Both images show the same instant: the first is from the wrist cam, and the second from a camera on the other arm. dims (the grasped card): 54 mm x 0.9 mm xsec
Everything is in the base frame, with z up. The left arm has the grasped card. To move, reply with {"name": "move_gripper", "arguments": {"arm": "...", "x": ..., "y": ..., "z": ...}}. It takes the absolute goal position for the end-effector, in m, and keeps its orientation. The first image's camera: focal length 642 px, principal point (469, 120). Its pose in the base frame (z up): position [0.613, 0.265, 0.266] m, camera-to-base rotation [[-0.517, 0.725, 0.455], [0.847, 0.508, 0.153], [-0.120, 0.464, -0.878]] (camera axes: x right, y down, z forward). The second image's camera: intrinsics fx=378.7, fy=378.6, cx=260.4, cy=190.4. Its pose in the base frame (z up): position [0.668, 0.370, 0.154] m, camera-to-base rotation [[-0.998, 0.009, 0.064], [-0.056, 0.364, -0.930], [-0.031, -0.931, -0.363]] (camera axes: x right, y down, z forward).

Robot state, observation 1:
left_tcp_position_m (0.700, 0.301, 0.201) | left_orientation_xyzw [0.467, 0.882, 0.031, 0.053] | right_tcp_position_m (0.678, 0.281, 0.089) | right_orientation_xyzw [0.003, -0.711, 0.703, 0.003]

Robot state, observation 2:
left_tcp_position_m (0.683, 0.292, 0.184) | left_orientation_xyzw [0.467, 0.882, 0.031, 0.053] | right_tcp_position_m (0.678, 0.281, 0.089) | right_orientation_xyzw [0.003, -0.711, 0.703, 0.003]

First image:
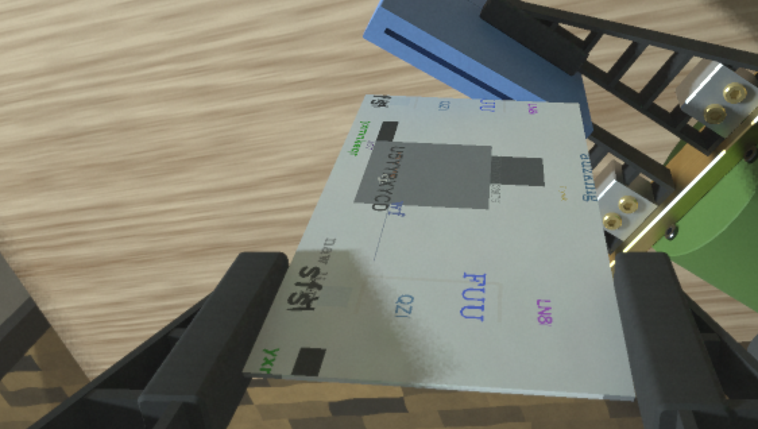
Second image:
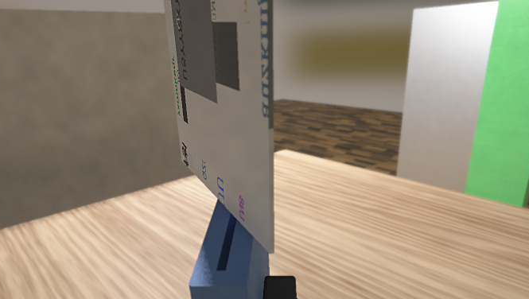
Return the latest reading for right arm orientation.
[0.003, -0.711, 0.703, 0.003]

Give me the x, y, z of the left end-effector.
(0.683, 0.292, 0.184)

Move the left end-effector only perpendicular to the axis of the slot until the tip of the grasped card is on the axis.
{"name": "move_gripper", "arguments": {"arm": "left", "x": 0.678, "y": 0.292, "z": 0.184}}

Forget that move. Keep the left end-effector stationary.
{"name": "move_gripper", "arguments": {"arm": "left", "x": 0.683, "y": 0.292, "z": 0.184}}
